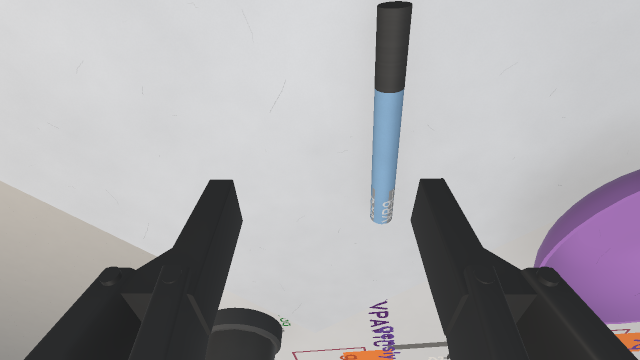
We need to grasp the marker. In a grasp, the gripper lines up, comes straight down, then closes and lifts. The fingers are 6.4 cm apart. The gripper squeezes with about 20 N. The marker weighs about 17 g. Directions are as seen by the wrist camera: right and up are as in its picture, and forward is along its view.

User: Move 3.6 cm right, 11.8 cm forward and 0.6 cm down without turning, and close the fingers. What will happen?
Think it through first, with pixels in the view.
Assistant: Open fingertips: [329, 199] and [416, 199]
Their height above the table: 0.2 cm
Way in: clear.
The fingers overlap it by 1.4 cm from their tips.
Width at the pads: 1.5 cm
Once gripped, the pads press on it head-on.
Weight: about 17 g
Center of mass: [386, 134], 5.9 cm horizontally from the middle of where it's gripped
The pads can hold that.
Answer: It's held firmly, and lifts cleanly.
